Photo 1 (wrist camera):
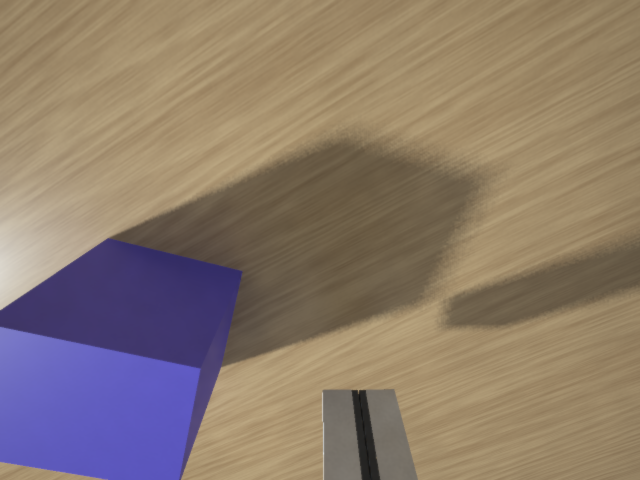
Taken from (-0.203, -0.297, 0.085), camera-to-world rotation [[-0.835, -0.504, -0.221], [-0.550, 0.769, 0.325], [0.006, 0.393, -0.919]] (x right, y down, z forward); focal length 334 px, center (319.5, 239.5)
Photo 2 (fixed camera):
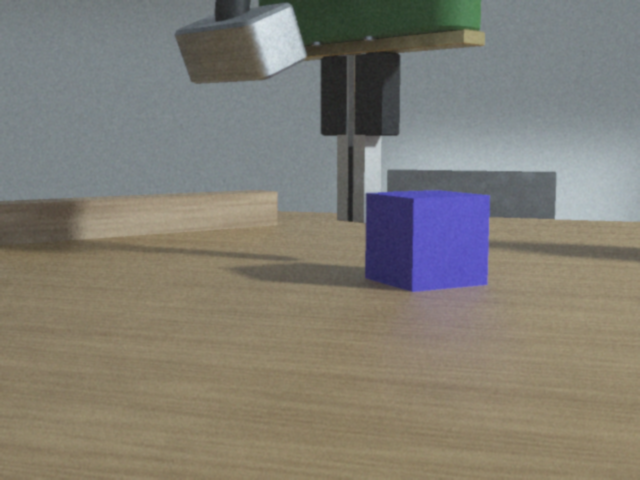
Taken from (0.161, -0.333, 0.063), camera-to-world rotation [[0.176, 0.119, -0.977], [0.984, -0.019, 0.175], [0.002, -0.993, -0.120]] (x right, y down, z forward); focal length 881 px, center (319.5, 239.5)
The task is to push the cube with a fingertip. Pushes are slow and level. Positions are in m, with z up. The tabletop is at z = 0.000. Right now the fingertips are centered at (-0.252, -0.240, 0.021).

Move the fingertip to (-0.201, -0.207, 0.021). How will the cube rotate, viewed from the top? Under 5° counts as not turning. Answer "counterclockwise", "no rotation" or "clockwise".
clockwise

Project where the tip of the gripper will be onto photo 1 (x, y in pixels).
(126, 404)

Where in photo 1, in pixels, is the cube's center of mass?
(139, 352)

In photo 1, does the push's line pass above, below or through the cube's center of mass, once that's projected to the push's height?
Below it

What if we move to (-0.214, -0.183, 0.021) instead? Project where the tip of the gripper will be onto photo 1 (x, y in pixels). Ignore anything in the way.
(137, 471)

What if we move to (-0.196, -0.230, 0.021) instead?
(140, 338)

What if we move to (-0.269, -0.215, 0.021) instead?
(353, 477)

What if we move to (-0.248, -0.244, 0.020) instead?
(350, 387)

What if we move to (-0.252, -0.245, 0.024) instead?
(371, 403)
